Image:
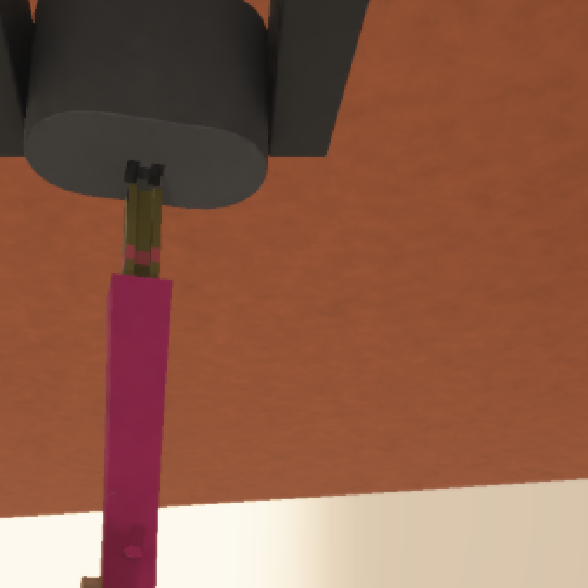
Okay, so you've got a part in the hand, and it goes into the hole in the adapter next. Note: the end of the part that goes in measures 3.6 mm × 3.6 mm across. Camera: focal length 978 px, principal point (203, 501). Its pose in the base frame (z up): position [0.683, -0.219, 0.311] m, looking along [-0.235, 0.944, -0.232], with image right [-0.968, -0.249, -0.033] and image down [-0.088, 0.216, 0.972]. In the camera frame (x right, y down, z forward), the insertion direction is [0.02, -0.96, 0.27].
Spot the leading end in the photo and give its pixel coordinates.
(143, 195)

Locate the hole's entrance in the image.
(144, 173)

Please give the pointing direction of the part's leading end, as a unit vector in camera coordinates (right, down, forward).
[0.02, -0.96, 0.27]

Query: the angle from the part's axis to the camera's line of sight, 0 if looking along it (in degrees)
57°

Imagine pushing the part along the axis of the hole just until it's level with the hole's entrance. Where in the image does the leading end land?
(144, 174)

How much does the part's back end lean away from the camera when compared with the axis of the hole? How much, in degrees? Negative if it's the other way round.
0

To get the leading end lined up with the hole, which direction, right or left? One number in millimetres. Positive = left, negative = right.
0.0

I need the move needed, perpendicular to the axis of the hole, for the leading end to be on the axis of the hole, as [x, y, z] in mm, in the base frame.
[0.0, -0.1, 0.0]

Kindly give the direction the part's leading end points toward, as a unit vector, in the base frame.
[0.00, 0.05, -1.00]

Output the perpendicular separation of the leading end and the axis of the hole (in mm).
0.1 mm
